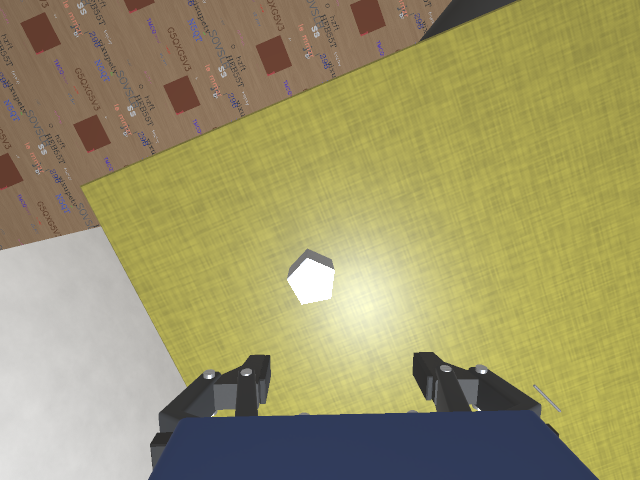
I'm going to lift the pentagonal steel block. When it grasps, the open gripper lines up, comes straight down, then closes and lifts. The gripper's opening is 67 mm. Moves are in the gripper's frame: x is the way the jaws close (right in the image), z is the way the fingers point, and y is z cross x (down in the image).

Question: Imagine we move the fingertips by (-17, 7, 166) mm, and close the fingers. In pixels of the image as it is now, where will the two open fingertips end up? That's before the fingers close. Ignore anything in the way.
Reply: (272, 277) and (343, 277)

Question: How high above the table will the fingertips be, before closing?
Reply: 26 mm

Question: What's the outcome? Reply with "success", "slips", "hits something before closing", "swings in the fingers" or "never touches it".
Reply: success

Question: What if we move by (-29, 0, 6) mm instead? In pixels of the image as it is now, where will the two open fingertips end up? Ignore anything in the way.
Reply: (211, 359) and (349, 357)

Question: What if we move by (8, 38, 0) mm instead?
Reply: (288, 437) and (424, 434)

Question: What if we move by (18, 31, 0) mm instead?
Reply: (310, 423) and (446, 420)

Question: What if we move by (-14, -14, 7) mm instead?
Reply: (243, 331) and (382, 329)

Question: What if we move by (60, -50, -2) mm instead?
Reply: (404, 262) and (552, 261)

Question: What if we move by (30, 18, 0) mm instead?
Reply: (333, 399) and (471, 396)

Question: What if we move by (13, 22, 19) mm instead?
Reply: (299, 383) and (423, 380)

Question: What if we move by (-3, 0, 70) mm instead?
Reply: (278, 309) and (378, 307)
